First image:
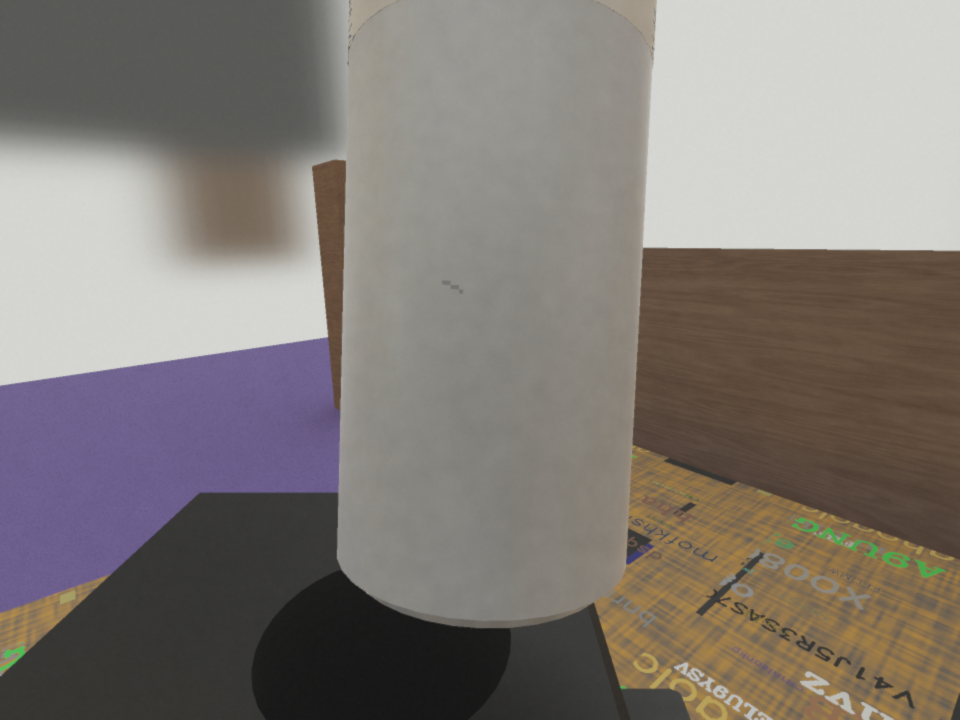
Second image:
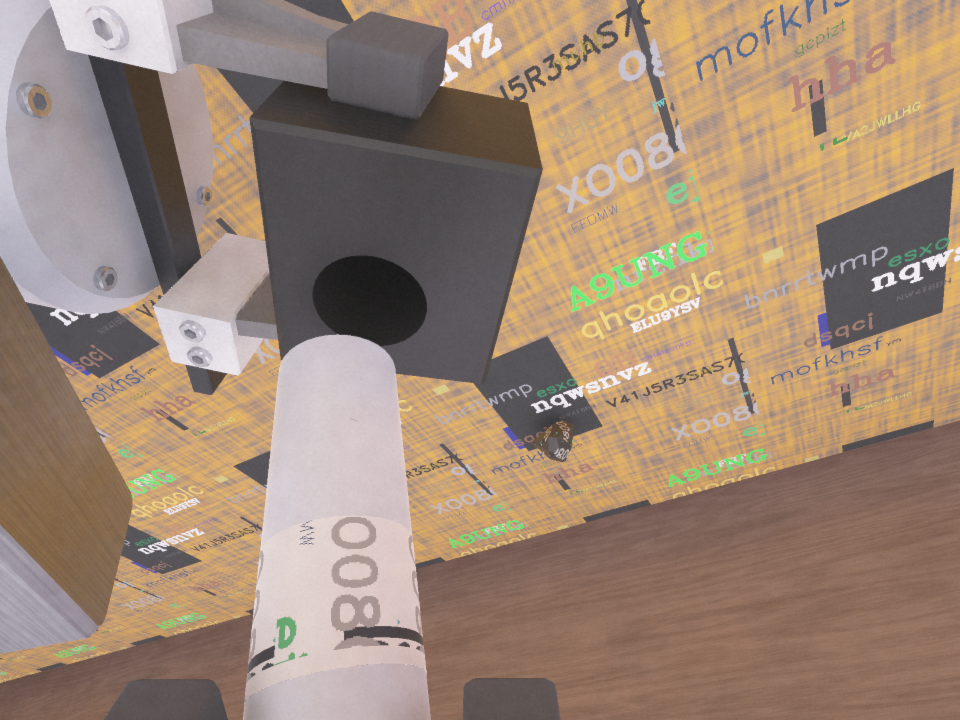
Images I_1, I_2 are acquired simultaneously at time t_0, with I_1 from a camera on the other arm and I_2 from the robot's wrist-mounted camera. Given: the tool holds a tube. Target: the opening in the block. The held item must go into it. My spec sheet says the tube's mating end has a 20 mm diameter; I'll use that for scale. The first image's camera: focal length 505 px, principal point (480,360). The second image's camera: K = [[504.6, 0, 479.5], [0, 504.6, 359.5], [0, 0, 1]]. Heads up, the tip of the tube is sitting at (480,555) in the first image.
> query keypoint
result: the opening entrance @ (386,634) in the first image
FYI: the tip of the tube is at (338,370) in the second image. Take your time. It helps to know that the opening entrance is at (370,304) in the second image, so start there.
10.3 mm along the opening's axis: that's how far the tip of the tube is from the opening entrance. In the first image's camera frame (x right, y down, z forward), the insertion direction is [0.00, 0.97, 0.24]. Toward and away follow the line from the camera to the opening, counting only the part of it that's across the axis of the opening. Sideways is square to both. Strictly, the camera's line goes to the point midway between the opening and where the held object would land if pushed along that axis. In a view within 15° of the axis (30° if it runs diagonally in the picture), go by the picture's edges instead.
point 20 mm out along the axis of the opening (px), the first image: (374,409)
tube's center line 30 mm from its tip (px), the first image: (497,129)
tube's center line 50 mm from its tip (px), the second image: (339,694)
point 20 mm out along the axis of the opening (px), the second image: (351,382)
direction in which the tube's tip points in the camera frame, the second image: [-0.19, -0.73, 0.66]
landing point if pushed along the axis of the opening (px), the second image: (349,333)
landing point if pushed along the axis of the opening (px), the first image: (480,672)
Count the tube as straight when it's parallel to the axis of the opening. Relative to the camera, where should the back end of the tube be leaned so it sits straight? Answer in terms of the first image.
Toward the camera
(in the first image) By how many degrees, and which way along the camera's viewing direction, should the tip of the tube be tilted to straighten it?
10.7° away from the camera
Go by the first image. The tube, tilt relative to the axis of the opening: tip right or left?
left
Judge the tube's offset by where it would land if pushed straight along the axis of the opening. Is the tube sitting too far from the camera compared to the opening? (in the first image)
No
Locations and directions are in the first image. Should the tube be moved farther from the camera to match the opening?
Yes
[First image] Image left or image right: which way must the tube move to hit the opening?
Image left
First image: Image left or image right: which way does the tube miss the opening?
Image right
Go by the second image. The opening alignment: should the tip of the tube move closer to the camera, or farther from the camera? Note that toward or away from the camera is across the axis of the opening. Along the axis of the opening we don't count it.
closer
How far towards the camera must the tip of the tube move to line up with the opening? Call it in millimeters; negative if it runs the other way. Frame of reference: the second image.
8
